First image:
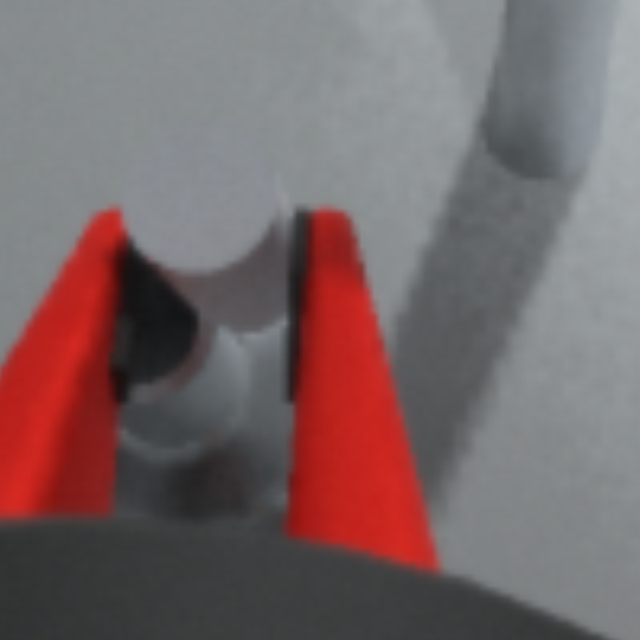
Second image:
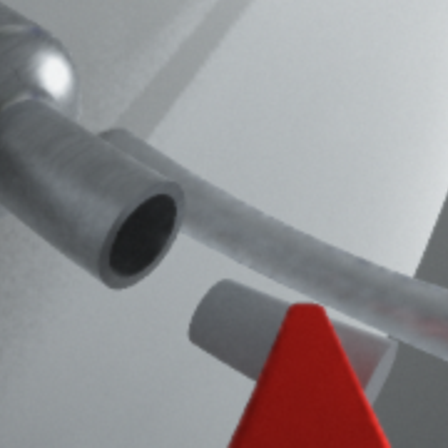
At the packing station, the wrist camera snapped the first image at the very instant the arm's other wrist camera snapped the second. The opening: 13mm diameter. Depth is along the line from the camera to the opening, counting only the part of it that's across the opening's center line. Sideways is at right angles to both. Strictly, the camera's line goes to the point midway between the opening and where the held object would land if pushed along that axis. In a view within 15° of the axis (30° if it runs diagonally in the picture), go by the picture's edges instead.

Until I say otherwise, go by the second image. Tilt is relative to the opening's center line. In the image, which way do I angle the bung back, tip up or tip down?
Tip up
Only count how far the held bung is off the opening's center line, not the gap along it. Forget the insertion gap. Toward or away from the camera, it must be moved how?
Toward the camera
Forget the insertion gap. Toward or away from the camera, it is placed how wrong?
Too far away from the camera
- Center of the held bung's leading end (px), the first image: (247, 278)
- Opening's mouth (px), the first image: (134, 322)
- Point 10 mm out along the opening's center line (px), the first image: (116, 297)
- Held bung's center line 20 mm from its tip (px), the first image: (208, 211)
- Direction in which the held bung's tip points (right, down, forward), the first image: [0.09, 0.33, 0.94]
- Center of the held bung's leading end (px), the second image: (212, 311)
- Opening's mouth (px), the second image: (144, 236)
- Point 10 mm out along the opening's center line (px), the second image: (207, 274)
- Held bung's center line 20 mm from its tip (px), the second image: (345, 373)
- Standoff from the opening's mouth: 9 mm
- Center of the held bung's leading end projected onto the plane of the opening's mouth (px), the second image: (161, 280)
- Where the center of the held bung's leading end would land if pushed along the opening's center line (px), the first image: (256, 301)
